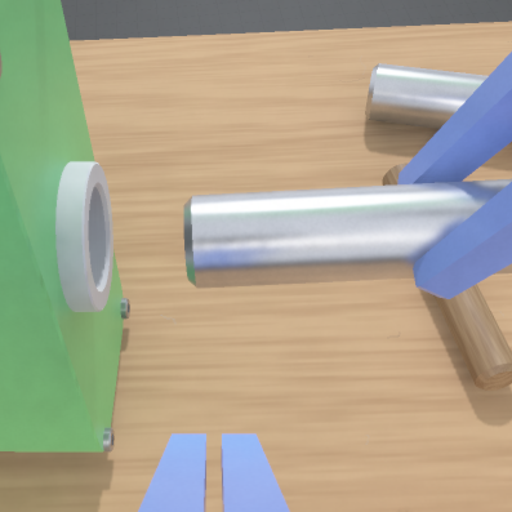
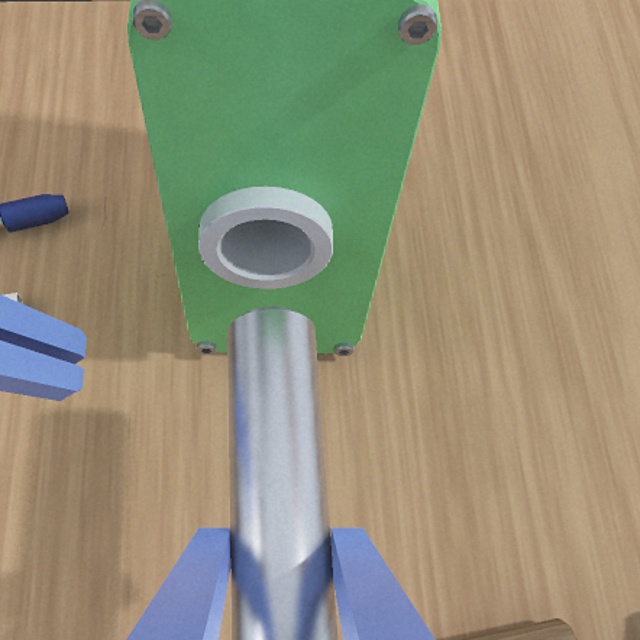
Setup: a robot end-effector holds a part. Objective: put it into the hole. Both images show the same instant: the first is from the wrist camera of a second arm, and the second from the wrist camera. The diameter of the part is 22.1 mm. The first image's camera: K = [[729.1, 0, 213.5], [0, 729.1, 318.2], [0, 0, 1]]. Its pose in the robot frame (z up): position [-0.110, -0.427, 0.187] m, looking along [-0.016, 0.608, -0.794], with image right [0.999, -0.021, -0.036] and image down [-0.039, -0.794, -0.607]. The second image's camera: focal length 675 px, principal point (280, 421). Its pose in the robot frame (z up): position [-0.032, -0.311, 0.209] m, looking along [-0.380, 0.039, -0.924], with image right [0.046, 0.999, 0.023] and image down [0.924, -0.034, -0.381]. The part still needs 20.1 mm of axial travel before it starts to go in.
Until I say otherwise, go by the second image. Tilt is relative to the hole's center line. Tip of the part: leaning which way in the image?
Left
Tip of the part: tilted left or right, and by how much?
Left by 2°
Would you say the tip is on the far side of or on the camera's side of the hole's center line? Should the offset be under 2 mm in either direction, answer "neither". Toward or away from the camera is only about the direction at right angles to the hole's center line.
Far side
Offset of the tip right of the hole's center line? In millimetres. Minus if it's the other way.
1.5
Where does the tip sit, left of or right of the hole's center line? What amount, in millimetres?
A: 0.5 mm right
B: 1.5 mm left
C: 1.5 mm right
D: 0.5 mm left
C
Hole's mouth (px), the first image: (100, 237)
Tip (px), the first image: (186, 242)
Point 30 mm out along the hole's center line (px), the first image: (227, 236)
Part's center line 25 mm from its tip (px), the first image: (291, 237)
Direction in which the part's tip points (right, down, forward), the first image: [-1.00, 0.05, 0.03]
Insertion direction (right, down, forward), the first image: [-1.00, 0.00, 0.04]
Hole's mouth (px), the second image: (266, 251)
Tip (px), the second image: (271, 326)
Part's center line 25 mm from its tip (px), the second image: (275, 416)
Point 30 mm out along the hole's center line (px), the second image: (264, 354)
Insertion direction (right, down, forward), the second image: [0.00, -0.92, 0.38]
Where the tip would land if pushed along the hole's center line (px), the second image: (271, 260)
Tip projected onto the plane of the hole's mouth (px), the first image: (103, 243)
